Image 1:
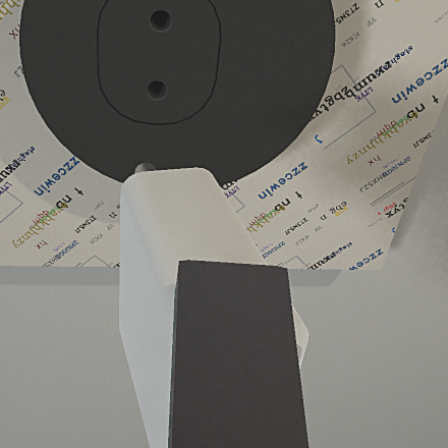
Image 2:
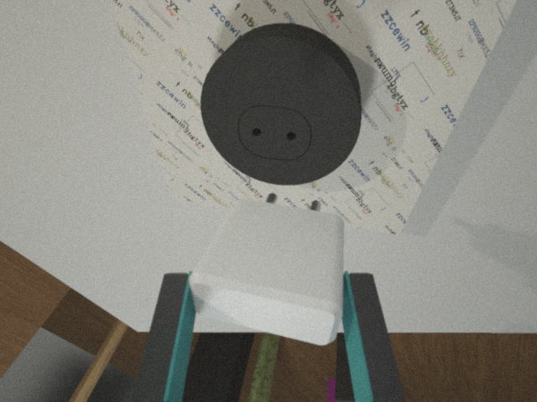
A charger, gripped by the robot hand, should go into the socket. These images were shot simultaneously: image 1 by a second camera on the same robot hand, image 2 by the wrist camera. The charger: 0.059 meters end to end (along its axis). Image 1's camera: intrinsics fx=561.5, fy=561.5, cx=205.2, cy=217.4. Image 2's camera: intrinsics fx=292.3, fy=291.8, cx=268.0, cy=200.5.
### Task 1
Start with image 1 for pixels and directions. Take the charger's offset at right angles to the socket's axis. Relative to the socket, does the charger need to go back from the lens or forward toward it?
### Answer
Forward toward the lens, 17 mm.

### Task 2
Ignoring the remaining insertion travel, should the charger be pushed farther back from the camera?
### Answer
No.

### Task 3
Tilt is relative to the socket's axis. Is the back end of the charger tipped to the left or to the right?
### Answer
right

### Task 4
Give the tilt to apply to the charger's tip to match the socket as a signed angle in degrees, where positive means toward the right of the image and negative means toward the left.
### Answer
+12°

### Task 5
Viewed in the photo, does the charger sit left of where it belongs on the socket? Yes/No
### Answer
Yes
